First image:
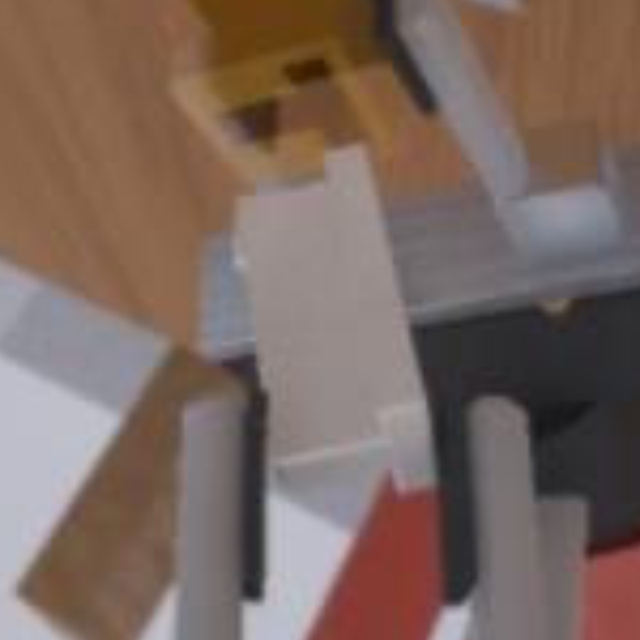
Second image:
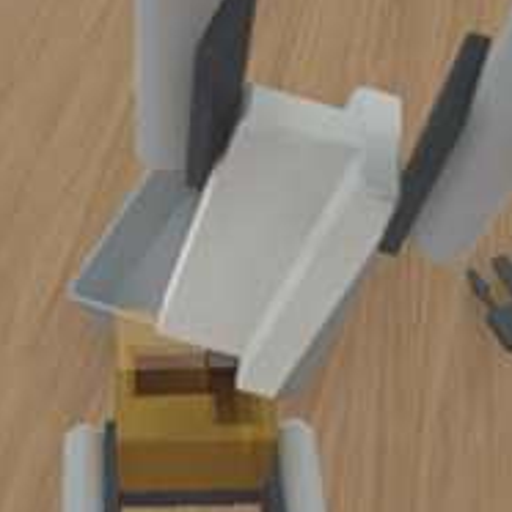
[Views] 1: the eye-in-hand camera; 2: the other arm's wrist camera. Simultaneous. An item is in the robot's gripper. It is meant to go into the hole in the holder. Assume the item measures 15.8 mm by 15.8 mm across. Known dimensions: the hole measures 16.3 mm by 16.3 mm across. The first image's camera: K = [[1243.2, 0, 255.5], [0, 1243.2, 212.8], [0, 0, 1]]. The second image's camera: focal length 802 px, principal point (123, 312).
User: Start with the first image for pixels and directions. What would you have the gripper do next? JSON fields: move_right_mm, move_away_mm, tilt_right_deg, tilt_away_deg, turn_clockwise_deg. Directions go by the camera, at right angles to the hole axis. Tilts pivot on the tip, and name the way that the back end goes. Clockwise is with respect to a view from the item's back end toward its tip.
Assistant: {"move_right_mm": -3.3, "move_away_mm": -0.3, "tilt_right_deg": -11, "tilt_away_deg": 6, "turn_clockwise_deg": -13}
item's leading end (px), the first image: (306, 200)
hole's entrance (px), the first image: (285, 121)
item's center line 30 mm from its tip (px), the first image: (347, 414)
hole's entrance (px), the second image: (191, 370)
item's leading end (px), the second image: (218, 333)
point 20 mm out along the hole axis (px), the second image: (199, 285)
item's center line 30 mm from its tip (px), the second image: (302, 166)
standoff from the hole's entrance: 11.8 mm
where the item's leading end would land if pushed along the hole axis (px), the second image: (212, 380)
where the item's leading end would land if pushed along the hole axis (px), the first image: (312, 125)
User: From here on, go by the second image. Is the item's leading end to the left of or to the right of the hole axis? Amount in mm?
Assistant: right, 3.1 mm
